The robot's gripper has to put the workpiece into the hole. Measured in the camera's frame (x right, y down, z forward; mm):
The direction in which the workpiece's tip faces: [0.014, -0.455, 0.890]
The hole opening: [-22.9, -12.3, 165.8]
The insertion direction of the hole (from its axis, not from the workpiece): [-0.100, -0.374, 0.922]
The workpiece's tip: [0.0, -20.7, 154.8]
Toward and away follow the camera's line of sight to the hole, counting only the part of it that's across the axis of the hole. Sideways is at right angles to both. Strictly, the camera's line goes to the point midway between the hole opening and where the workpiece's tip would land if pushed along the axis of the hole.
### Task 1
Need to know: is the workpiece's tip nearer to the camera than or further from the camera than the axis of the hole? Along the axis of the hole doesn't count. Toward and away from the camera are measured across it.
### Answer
Nearer

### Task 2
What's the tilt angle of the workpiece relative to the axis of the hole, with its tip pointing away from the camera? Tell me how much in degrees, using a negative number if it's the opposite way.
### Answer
-4

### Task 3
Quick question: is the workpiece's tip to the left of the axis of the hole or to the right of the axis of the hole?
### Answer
Right

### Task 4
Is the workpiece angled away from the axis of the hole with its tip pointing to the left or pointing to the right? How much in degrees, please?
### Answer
7 degrees right
